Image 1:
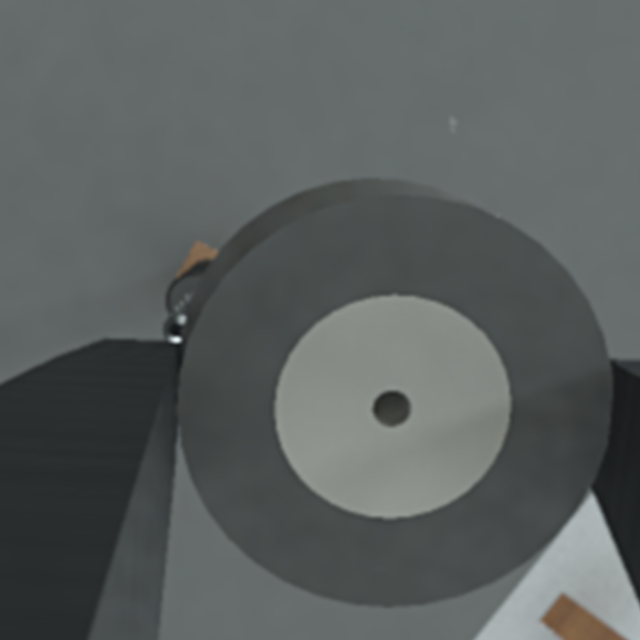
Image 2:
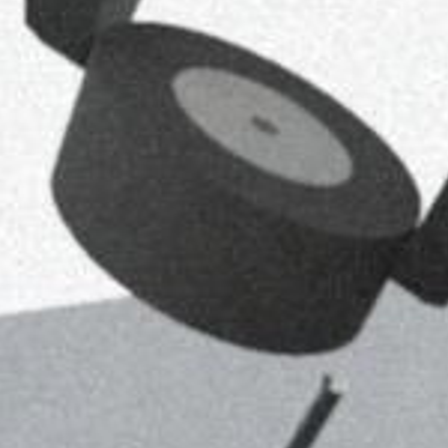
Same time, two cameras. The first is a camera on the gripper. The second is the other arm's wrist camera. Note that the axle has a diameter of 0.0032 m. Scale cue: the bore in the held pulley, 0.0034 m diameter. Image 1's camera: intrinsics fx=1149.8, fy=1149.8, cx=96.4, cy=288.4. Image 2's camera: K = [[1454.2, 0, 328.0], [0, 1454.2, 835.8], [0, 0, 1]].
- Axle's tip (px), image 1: (177, 330)
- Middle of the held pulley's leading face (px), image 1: (365, 364)
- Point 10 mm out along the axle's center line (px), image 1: (172, 339)
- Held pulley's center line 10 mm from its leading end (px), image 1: (382, 392)
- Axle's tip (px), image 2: (337, 377)
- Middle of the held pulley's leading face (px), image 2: (210, 252)
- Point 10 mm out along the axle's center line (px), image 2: (377, 310)
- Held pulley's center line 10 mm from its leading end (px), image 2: (245, 169)
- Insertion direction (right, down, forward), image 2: [-0.43, 0.48, 0.76]
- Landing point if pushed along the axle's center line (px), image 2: (201, 272)
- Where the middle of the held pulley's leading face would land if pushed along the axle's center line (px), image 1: (362, 360)
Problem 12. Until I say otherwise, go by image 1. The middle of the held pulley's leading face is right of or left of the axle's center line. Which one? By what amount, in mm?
19 mm right
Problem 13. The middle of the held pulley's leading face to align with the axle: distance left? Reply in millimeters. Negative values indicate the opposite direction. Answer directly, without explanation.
19
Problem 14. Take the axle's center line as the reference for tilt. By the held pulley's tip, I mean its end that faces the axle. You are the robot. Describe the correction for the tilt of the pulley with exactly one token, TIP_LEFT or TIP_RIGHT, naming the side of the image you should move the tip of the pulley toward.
TIP_RIGHT
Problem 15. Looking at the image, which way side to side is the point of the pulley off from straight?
Left
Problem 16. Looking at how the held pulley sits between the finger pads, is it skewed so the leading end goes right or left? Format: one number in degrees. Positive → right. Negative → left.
-2.8
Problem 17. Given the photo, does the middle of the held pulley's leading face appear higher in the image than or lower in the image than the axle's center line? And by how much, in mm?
3 mm lower
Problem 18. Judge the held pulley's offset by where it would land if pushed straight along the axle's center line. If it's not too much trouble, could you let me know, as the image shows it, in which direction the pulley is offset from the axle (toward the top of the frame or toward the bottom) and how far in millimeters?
Toward the bottom of the frame, 3 mm
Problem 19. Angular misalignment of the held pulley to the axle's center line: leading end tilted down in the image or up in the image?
Up
